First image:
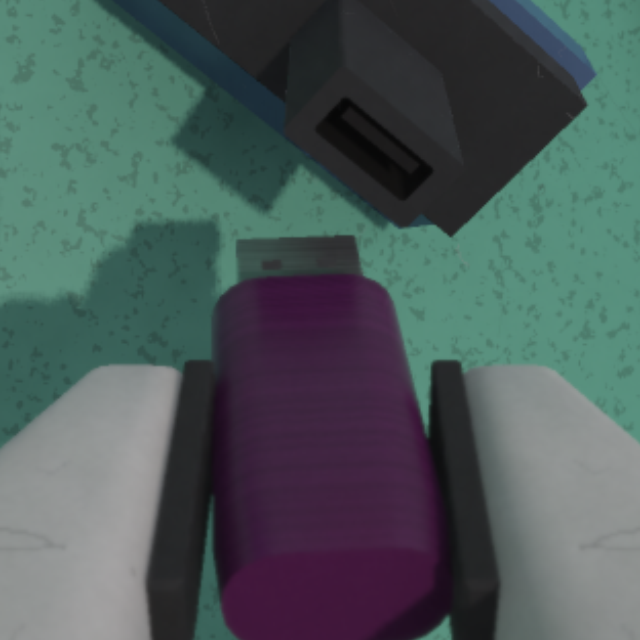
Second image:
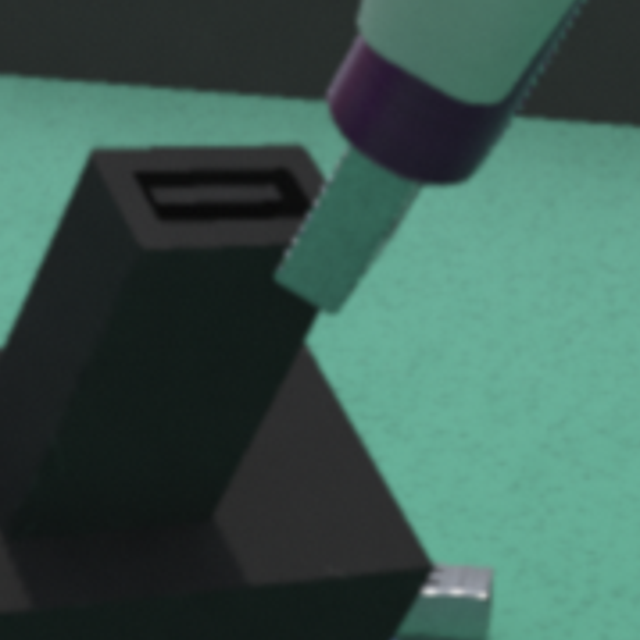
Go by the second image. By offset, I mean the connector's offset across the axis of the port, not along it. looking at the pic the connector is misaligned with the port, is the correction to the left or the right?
to the left

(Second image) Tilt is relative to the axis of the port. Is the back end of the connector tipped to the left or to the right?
right

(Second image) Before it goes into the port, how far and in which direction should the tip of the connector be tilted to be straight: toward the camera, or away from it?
4° away from the camera

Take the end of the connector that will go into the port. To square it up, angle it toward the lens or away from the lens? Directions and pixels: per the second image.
Away from the lens

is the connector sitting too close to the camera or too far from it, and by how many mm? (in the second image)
too close to the camera, 9.0 mm

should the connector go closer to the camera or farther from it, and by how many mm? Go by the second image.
farther from the camera, 9.0 mm

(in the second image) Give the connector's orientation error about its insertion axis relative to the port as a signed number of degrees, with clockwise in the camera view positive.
-41°
